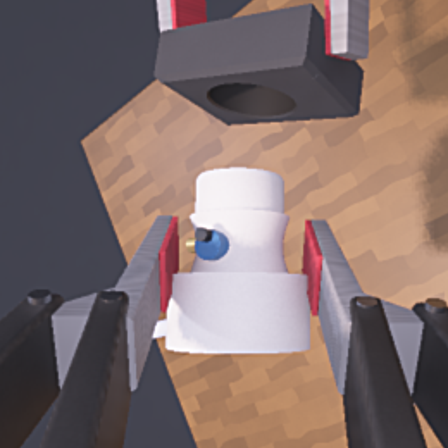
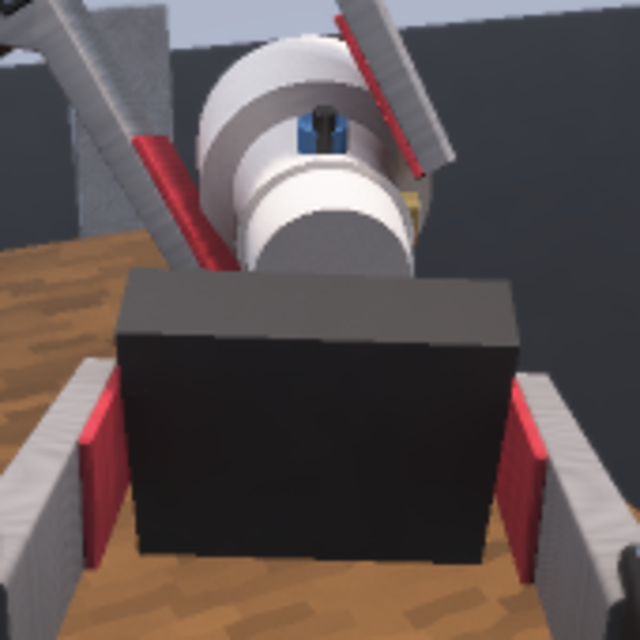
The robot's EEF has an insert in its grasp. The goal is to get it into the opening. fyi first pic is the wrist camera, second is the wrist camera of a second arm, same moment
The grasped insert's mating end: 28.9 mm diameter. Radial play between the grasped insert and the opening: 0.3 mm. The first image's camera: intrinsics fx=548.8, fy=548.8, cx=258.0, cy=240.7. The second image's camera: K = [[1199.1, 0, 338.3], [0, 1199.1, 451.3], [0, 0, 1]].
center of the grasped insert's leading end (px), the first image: (240, 178)
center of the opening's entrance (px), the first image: (251, 102)
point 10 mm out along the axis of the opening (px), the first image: (248, 130)
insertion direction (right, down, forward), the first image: [0.13, -0.98, 0.12]
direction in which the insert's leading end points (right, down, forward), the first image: [0.01, -0.99, 0.11]
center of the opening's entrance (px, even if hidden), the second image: (336, 389)
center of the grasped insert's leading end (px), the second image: (332, 279)
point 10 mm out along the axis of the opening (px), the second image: (337, 351)
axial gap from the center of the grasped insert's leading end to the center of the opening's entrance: 27.2 mm
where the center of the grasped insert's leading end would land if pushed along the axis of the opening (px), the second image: (330, 378)
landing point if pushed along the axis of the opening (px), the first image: (251, 99)
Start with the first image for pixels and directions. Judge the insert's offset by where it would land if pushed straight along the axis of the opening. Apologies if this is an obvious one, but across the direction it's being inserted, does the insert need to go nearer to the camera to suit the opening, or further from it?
further
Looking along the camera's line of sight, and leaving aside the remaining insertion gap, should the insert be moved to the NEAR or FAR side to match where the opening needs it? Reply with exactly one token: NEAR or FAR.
FAR
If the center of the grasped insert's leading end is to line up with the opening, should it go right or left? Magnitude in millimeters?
0.3 mm right
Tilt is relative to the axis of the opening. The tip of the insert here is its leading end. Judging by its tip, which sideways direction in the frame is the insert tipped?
Left
